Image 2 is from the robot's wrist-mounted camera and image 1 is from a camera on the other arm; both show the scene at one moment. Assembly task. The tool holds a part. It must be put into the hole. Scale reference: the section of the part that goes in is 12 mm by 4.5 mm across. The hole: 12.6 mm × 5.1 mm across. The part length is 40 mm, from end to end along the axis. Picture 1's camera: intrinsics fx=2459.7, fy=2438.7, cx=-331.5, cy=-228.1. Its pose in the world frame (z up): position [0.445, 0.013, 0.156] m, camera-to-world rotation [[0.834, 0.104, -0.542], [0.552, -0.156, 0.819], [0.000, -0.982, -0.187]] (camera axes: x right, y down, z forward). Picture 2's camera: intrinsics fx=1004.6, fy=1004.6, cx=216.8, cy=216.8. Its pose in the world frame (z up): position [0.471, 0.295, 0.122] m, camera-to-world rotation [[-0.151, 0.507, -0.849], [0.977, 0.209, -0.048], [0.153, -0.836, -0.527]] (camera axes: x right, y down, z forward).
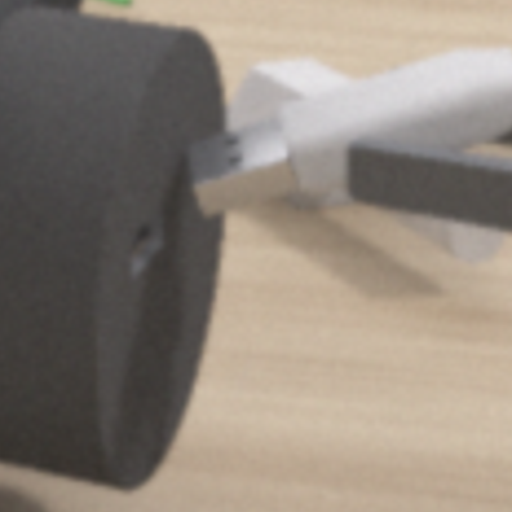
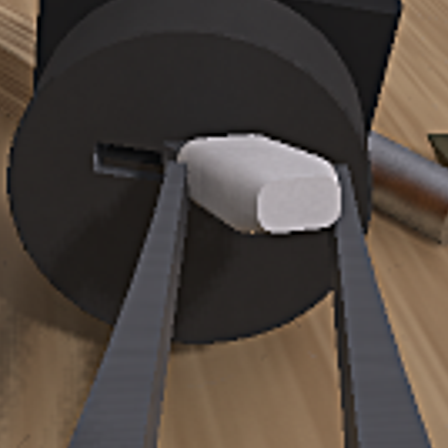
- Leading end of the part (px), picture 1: (194, 181)
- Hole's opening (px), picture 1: (148, 240)
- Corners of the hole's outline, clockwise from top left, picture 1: (164, 203), (162, 243), (132, 279), (133, 237)
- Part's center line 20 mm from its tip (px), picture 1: (356, 131)
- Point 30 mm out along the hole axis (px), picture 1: (408, 286)
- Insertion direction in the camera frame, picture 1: [-0.89, -0.09, 0.45]
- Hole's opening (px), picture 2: (135, 163)
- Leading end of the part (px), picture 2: (201, 154)
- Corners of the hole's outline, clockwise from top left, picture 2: (95, 141), (178, 155), (174, 184), (92, 171)
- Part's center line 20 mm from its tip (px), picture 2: (243, 175)
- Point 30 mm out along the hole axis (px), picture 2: (108, 277)
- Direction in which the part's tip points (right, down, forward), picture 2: [-0.28, -0.20, 0.94]
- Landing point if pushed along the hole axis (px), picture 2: (202, 146)
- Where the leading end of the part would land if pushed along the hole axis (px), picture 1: (173, 177)
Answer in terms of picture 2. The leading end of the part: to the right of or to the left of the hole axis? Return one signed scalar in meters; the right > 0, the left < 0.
0.010
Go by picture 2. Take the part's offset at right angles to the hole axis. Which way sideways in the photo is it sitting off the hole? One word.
right
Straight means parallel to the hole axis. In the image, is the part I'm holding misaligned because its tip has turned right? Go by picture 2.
No
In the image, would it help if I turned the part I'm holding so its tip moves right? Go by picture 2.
Yes
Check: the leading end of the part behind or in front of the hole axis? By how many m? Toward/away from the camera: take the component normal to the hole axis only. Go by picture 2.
In front, 0.005 m
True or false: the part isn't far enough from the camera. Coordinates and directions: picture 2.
True
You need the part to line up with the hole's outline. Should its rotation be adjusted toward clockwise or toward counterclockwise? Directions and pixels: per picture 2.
It should be adjusted toward clockwise.
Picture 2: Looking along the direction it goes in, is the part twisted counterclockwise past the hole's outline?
Yes.
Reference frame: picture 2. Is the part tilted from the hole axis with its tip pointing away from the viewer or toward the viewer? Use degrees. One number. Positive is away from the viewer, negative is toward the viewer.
23.4
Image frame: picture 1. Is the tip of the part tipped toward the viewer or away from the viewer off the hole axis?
Toward
